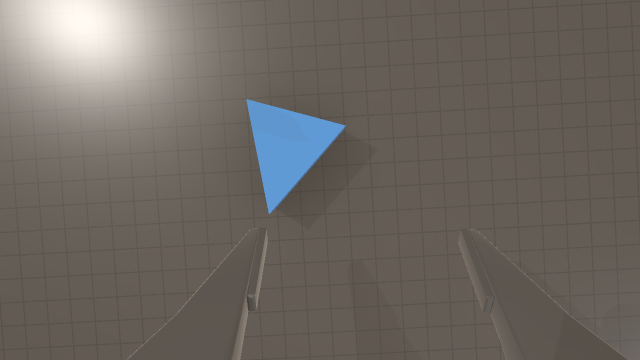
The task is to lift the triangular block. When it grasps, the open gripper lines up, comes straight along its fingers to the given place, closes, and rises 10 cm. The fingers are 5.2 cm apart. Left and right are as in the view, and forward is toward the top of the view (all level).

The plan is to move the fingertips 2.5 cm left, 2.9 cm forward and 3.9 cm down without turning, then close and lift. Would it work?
Yes.

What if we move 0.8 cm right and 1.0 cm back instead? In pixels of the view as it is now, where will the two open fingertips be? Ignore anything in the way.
(296, 272) and (487, 273)
